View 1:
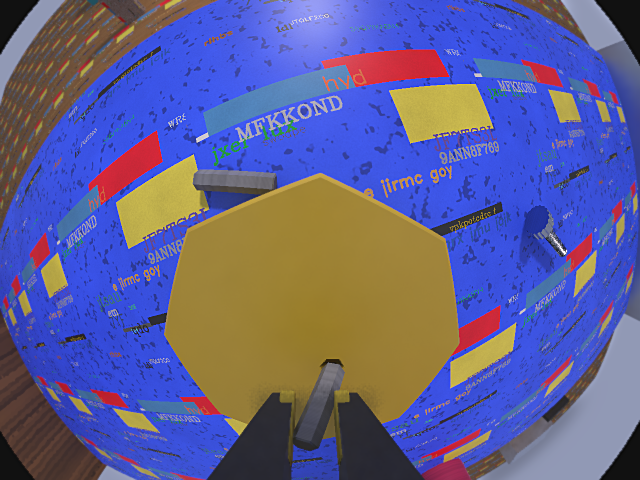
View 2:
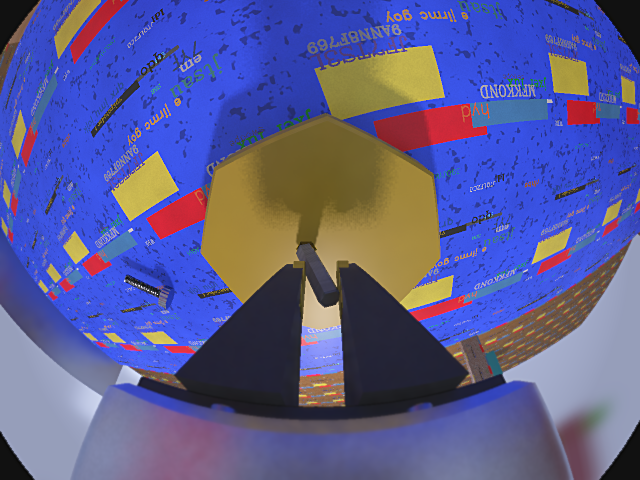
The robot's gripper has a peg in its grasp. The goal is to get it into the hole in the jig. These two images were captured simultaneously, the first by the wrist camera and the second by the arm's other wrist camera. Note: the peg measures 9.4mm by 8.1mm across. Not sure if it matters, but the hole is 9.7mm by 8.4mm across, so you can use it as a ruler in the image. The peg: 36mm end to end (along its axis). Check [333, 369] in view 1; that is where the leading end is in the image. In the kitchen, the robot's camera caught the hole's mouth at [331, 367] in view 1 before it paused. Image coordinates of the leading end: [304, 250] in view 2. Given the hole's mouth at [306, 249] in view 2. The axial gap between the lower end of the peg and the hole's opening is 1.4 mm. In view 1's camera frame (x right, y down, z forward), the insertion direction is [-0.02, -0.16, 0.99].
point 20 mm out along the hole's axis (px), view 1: [336, 403]
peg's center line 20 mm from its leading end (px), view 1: [319, 407]
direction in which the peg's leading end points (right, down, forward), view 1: [0.30, -0.26, 0.92]
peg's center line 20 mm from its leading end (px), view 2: [317, 274]
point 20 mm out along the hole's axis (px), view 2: [304, 277]
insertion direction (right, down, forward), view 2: [0.01, -0.59, 0.81]
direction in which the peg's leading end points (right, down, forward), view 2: [-0.30, -0.47, 0.83]
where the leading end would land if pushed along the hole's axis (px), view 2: [305, 249]
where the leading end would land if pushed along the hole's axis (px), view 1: [333, 367]
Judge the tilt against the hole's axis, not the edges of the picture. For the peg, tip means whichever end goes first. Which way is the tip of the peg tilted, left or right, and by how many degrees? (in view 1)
Right, 19 degrees
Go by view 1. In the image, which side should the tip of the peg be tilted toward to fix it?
Left
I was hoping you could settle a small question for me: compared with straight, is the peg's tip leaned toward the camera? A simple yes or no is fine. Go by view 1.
Yes
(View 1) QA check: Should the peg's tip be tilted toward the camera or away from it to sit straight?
The tip should be tilted 4° away from the camera.
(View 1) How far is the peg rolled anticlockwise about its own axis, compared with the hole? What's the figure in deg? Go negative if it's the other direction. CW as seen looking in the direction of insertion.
2
